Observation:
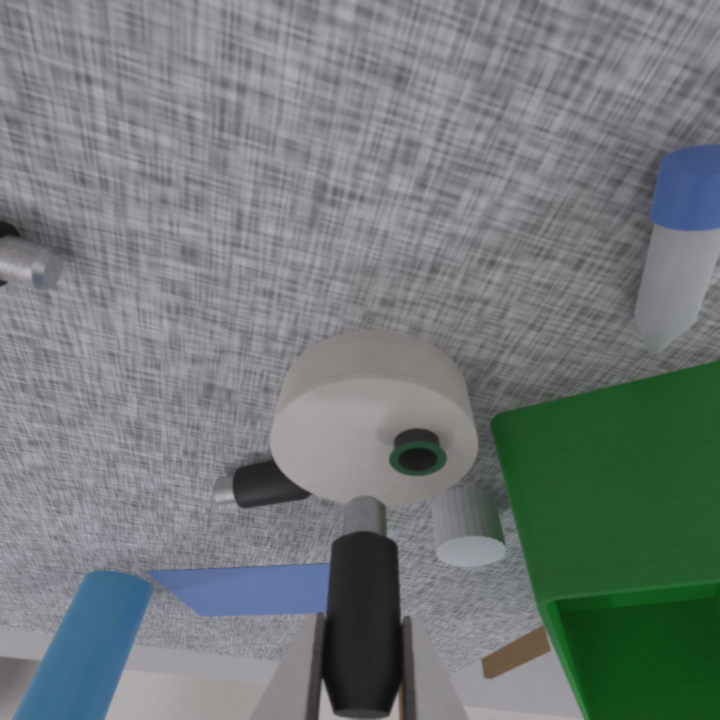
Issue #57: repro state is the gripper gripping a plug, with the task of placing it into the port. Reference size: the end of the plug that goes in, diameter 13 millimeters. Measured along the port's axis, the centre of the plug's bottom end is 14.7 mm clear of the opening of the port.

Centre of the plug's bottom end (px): [365, 503]
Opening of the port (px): [417, 459]
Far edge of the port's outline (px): [417, 471]
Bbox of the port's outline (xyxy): [397, 447, 437, 471]
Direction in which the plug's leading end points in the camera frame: [0.03, -0.66, 0.75]
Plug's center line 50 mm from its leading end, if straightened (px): [359, 711]
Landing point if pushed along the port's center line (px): [366, 463]
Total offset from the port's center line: 17.2 mm
